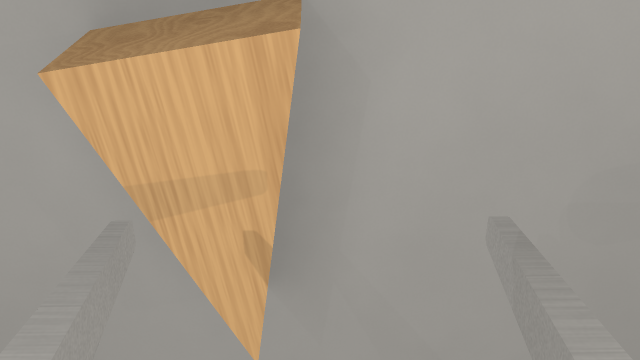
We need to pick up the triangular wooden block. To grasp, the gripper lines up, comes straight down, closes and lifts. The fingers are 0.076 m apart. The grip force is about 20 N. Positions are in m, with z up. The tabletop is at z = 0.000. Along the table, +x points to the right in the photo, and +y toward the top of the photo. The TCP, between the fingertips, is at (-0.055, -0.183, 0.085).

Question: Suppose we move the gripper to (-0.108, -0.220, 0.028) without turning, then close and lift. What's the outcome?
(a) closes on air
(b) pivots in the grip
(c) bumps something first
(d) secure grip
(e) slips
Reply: c

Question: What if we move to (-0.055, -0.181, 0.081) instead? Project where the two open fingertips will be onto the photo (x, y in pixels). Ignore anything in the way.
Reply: (137, 210) and (483, 206)

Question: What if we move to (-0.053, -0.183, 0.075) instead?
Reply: (153, 207) and (484, 204)
